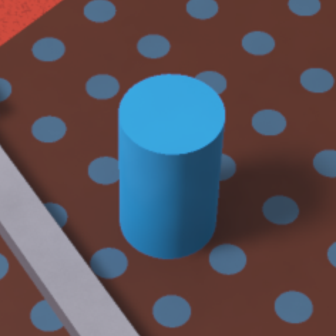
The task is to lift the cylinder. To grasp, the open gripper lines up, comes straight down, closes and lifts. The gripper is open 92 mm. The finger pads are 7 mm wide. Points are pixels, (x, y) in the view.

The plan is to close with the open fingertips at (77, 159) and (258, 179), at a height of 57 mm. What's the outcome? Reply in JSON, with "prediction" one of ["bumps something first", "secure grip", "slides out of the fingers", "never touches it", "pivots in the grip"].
{"prediction": "secure grip"}
